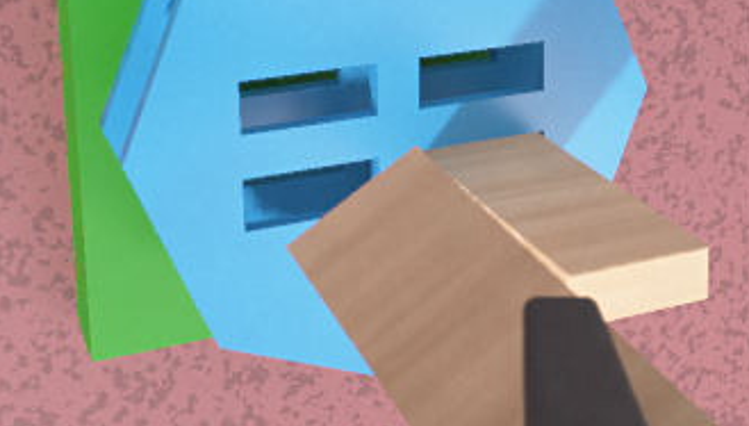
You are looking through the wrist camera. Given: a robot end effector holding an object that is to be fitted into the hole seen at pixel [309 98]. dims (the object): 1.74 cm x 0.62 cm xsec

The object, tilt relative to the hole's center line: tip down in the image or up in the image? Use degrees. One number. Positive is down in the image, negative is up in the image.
-2
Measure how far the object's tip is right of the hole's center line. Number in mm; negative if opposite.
-2.5
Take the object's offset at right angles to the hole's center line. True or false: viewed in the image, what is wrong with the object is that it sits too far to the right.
False
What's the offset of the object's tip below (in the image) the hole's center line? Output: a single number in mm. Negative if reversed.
4.7
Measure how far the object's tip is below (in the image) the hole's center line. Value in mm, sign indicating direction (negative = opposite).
4.7
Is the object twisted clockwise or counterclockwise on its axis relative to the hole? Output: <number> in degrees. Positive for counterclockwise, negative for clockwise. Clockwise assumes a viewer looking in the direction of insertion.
31
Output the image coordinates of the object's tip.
[364, 214]
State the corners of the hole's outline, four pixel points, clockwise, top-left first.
[238, 81], [377, 63], [378, 115], [240, 135]
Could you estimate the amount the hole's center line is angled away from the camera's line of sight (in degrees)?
25°
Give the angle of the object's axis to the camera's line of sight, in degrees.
31°
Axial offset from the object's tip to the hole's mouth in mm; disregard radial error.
27.1 mm
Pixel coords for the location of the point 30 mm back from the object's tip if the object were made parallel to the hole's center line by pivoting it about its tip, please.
[482, 338]
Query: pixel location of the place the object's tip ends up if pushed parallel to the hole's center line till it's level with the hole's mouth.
[291, 137]
